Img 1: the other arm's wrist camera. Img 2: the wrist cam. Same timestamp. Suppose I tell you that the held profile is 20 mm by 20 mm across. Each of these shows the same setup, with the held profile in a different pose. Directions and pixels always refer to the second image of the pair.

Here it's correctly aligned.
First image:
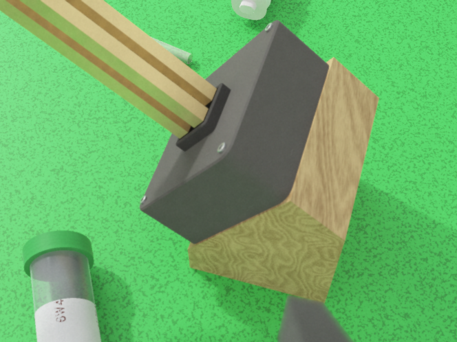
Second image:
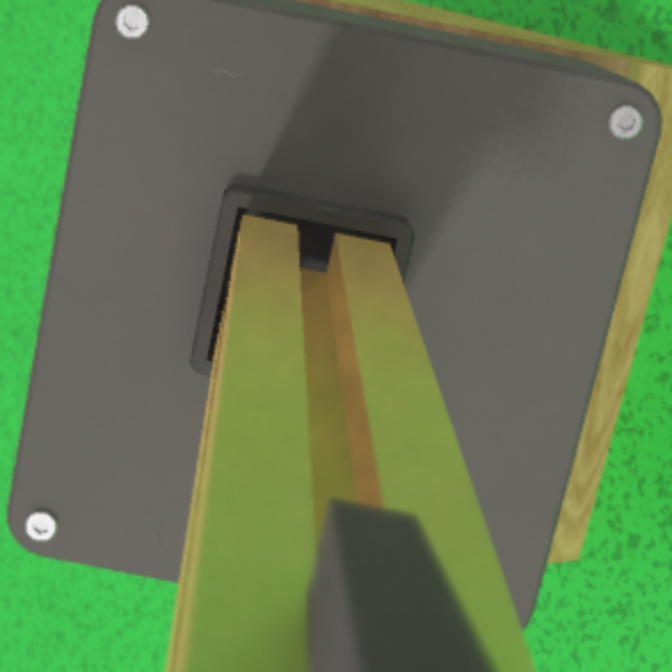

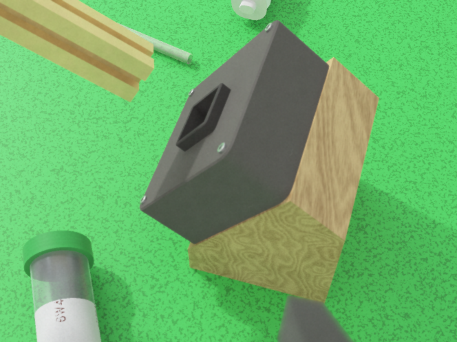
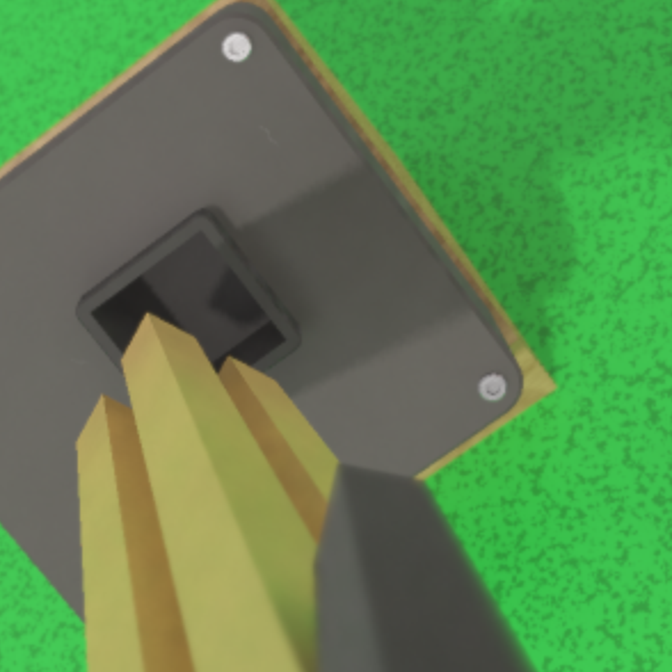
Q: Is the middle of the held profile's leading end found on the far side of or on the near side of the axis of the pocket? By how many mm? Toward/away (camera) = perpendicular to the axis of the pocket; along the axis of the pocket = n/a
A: 3.8 mm to the far side
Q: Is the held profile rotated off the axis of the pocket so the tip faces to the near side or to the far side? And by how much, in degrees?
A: 8 deg to the far side
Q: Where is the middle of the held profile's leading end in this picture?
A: (176, 410)
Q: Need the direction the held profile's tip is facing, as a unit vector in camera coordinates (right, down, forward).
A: [-0.11, -0.11, 0.99]
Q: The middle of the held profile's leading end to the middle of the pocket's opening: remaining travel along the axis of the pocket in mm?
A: 30.3 mm

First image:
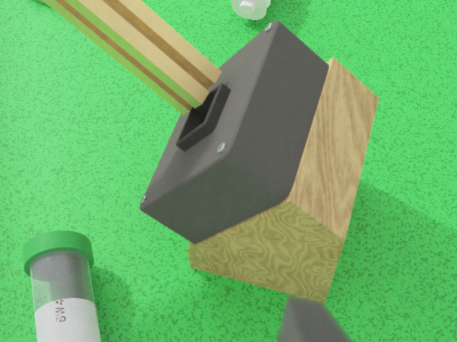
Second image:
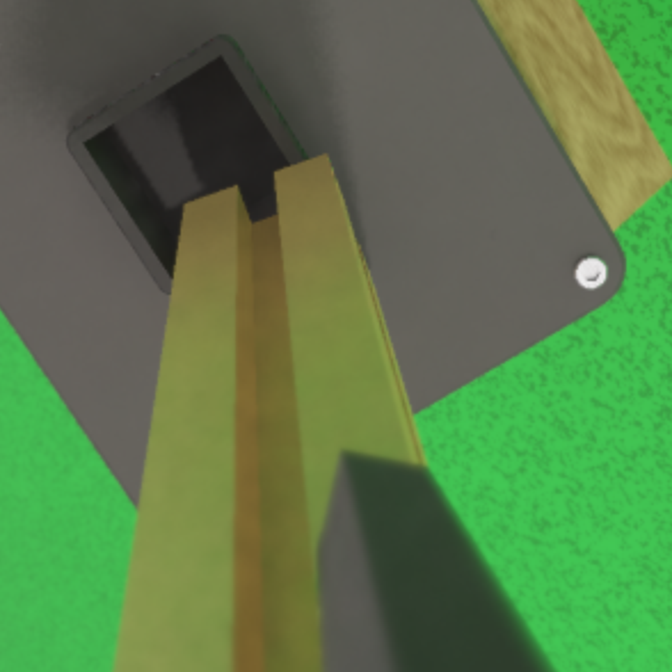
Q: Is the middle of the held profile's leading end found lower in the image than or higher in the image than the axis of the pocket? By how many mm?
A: 10.4 mm lower
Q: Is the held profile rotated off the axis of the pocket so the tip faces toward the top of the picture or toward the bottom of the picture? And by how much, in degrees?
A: 3 deg up
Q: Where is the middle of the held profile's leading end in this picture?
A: (280, 247)
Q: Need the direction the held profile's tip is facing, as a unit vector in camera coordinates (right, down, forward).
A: [0.00, -0.28, 0.96]
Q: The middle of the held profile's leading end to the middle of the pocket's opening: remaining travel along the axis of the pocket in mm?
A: 0.8 mm
